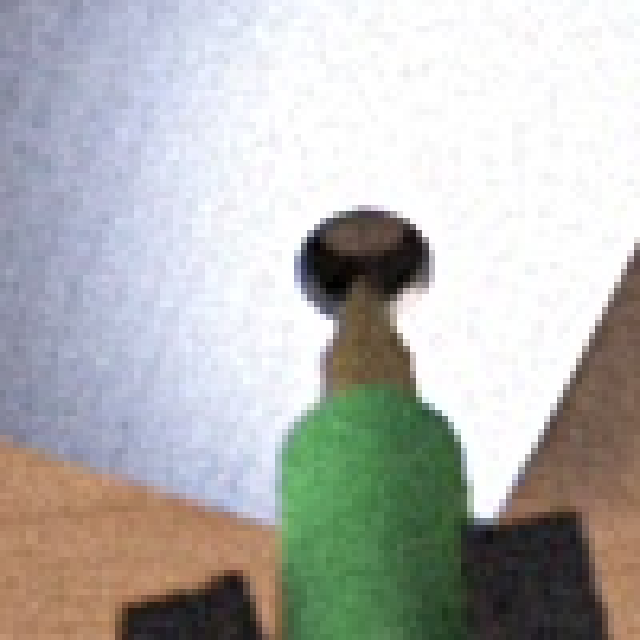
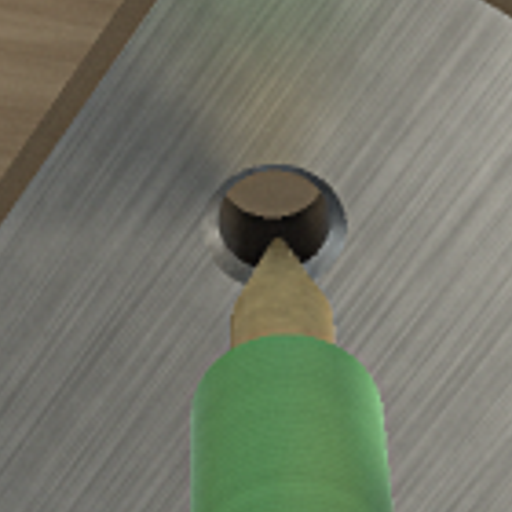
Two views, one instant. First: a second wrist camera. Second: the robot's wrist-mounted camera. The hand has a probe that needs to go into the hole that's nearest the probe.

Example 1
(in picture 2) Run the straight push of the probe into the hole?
Yes. It's lined up and straight, so guide it straight in.
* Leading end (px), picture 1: [363, 285]
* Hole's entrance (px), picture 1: [365, 267]
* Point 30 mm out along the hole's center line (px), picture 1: [381, 563]
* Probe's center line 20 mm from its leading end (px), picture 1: [372, 476]
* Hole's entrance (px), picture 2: [274, 228]
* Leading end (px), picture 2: [278, 244]
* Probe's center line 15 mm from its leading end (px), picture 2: [284, 377]
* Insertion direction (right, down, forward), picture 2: [0.03, -0.36, 0.93]
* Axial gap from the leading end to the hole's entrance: 2 mm
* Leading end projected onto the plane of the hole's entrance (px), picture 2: [277, 228]
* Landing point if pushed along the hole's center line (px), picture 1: [362, 267]
